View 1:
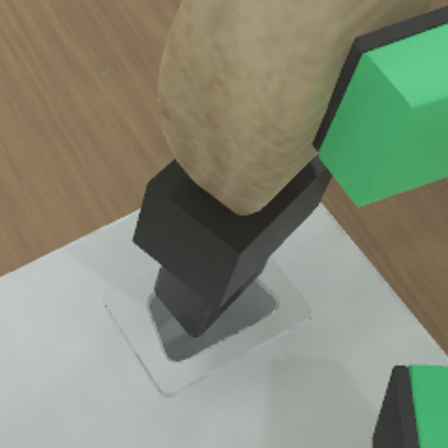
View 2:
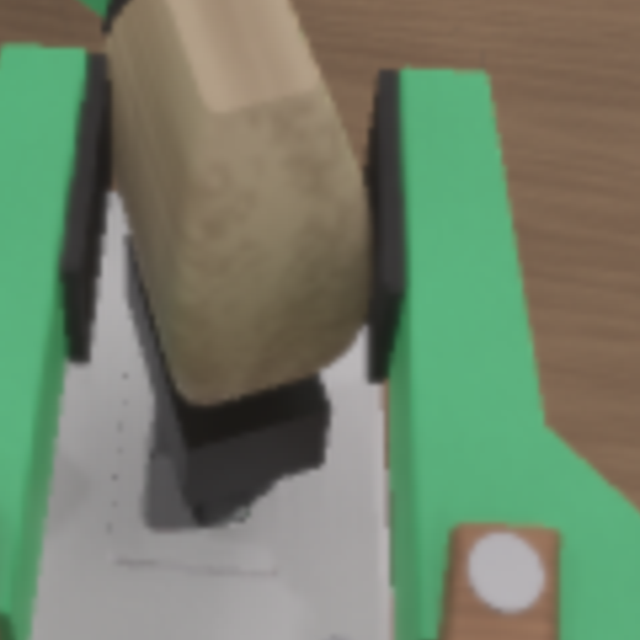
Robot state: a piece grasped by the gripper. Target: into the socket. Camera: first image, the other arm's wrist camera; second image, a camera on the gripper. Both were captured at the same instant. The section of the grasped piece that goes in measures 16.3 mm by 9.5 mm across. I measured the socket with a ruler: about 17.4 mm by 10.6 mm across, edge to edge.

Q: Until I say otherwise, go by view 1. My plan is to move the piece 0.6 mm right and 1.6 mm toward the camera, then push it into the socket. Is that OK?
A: No. Swing the piece's top 10 deg left and 2 deg toward the camera, pivoting on its bottom. Roll it 20 deg clockwise, as seen from its top. Then make that move, and slide it straight in.
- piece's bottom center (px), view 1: (204, 284)
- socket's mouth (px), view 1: (207, 305)
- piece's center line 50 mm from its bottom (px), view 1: (298, 32)
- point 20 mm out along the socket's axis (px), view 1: (212, 226)
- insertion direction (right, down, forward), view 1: [0.02, 0.60, 0.80]
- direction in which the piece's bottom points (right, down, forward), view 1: [-0.15, 0.61, 0.78]
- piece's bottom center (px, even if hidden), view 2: (218, 444)
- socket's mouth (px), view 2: (200, 454)
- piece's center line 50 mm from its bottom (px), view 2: (230, 187)
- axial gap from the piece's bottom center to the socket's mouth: 2.9 mm
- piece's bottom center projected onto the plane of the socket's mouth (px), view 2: (215, 459)
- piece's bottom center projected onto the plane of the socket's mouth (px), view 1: (204, 294)
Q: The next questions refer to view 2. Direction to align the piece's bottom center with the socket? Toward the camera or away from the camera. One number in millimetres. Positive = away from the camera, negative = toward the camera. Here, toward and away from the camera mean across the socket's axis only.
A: 0.3
